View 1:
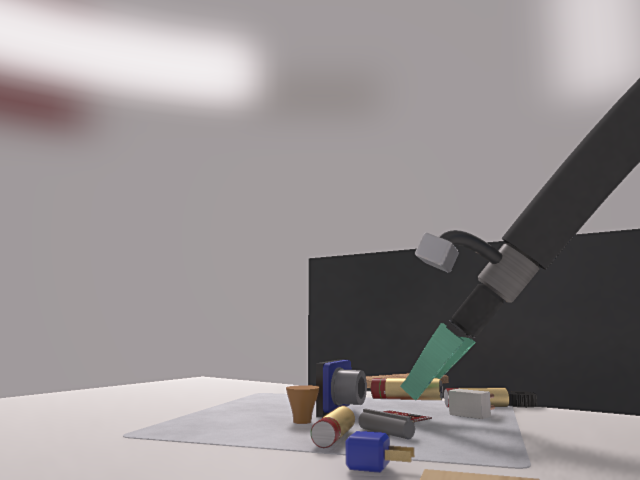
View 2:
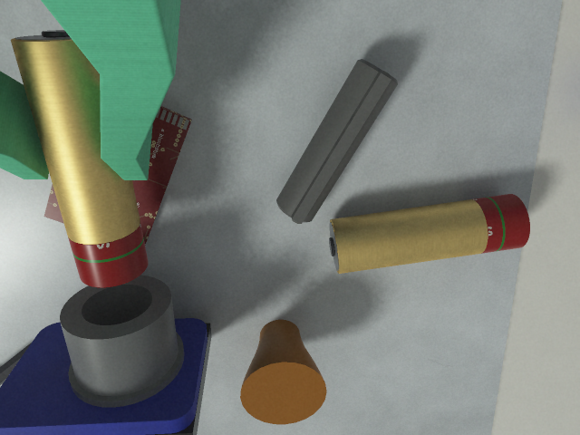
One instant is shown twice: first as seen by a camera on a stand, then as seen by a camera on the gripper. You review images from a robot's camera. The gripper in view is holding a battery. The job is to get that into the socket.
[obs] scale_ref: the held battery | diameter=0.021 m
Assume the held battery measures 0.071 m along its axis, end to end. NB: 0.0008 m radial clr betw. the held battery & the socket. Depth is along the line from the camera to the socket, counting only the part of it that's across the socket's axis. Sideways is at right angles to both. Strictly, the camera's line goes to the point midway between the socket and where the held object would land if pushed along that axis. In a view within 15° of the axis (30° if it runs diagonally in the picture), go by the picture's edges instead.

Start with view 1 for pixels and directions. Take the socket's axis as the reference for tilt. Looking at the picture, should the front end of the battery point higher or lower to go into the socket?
higher
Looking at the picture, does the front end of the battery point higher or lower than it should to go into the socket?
lower
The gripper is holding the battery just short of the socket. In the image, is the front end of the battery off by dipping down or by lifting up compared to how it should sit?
down
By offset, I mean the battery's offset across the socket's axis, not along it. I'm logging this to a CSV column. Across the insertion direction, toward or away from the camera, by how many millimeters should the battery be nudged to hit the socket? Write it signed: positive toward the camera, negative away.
-1.2
